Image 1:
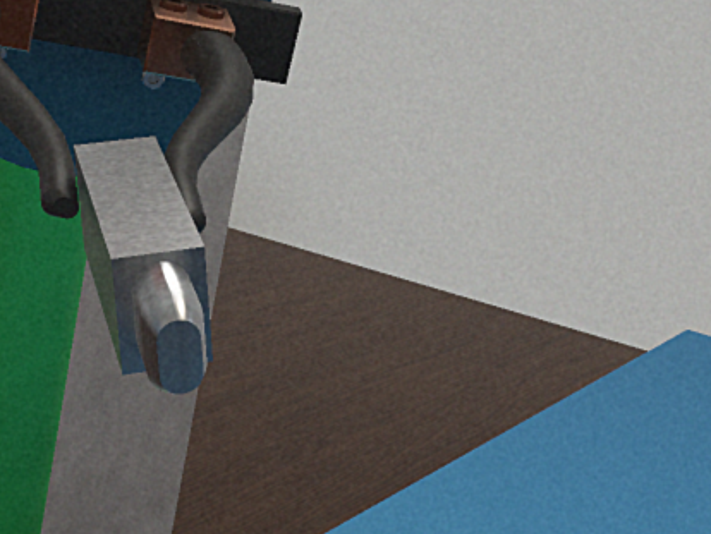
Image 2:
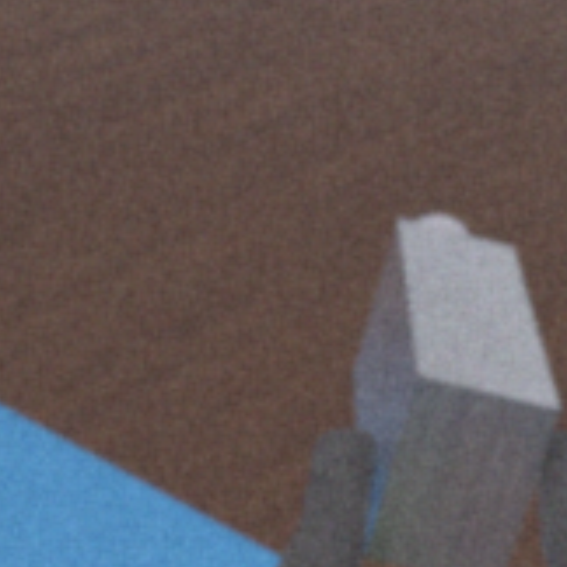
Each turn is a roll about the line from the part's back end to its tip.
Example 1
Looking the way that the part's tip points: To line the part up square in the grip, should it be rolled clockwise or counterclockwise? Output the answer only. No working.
counterclockwise
